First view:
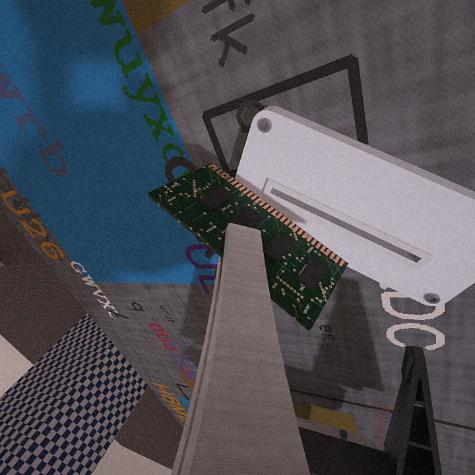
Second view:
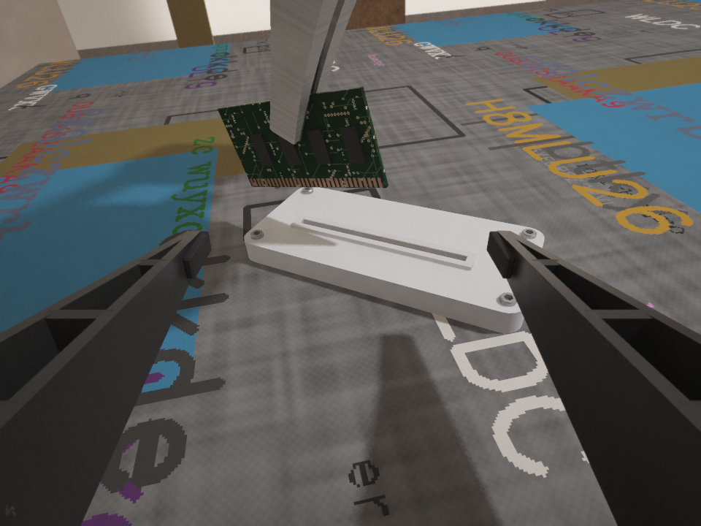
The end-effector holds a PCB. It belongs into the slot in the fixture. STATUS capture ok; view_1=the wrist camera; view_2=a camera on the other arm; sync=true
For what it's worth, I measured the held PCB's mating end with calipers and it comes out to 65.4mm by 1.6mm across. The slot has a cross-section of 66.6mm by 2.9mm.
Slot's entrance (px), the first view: (342,224)
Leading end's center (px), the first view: (275,210)
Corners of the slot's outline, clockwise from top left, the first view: (271,187), (421,258), (416,263), (269,193)
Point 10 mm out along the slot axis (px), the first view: (339,237)
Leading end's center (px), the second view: (312,186)
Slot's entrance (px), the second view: (377,238)
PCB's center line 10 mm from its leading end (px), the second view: (304,162)
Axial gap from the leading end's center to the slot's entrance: 16 mm
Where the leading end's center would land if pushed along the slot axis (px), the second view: (317,221)
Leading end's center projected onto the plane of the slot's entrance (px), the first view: (285,193)

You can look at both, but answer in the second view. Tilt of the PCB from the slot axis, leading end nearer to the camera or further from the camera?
Nearer

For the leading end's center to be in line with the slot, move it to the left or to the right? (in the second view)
Right

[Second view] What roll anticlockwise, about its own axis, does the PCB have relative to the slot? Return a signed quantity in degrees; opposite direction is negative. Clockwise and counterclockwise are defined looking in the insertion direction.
-4

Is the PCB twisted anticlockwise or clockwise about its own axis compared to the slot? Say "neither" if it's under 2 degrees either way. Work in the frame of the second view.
Clockwise

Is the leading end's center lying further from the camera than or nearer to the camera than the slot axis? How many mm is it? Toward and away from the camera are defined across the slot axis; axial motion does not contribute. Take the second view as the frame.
Further, 15 mm

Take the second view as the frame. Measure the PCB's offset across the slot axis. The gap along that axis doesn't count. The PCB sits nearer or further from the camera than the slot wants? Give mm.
Further, 15 mm.

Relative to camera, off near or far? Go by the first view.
Near

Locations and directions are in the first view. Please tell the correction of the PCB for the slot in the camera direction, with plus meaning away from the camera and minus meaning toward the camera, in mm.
+6 mm
